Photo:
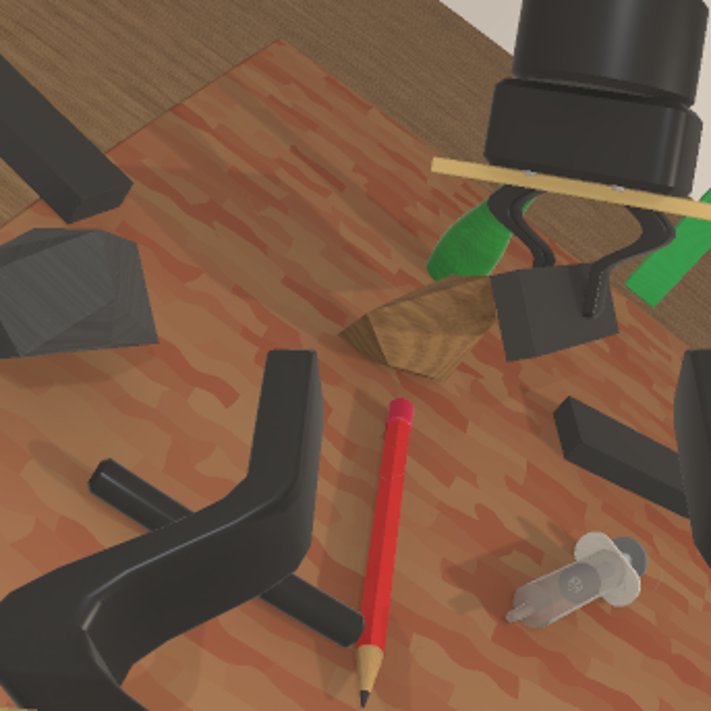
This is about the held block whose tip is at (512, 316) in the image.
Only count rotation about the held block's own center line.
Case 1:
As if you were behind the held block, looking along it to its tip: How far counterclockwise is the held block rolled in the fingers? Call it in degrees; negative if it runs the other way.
-22
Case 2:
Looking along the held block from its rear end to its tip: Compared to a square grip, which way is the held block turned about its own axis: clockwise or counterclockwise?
clockwise
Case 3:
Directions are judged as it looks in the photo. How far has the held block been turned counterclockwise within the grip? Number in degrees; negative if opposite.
22
